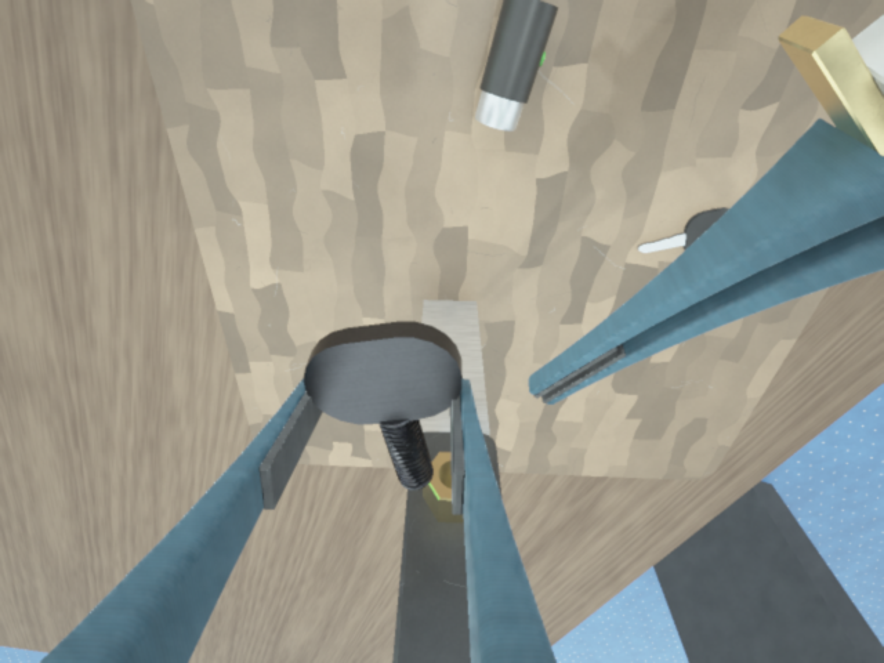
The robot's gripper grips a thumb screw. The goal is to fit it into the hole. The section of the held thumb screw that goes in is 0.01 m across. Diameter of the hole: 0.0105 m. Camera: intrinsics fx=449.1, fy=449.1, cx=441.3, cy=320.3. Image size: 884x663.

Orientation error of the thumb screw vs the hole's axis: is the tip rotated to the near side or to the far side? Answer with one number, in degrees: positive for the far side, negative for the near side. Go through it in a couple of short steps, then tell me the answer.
Tip at [416, 475]
30 mm back along its center line: [391, 397]
If it were straight, that would be at [415, 394]
The difference has a component of 2.5 px to the near side
At about 3.03 px/mm, that's 2.5 / 3.03 = 0.8 mm
Its tail end leans asin(0.8 / 30) = 2° that way, so its tip points to the far side
So: 2

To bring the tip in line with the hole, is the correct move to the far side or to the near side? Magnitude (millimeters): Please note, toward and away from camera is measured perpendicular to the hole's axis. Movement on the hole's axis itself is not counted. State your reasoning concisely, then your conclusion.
Tip at [416, 475], hole at [455, 474]
Gap along the axis ≈ 10.7 mm
Pushed straight in, it lands at [416, 498]
Its miss has a component of 25.5 px to the near side
Scale that way ≈ 2.97 px/mm
Offset = 25.5 / 2.97 = 8.6 mm
So: 8.6 mm to the far side

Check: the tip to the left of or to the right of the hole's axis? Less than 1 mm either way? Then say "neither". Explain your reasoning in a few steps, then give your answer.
Tip at [416, 475], hole at [455, 474]
Gap along the axis ≈ 10.7 mm
Pushed straight in, it lands at [416, 498]
Its miss has a component of 38.3 px left
Scale that way ≈ 3.41 px/mm
Offset = 38.3 / 3.41 = 11.2 mm
So: Left

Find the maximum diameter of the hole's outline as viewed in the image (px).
35

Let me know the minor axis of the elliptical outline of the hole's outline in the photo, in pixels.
29

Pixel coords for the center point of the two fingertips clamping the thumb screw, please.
[388, 389]

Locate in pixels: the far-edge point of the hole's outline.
[455, 460]

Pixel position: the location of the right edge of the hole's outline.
[473, 474]

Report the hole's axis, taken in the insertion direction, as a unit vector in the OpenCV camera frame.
[-0.02, 0.82, 0.57]

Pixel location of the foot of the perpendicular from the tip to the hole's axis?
[457, 450]
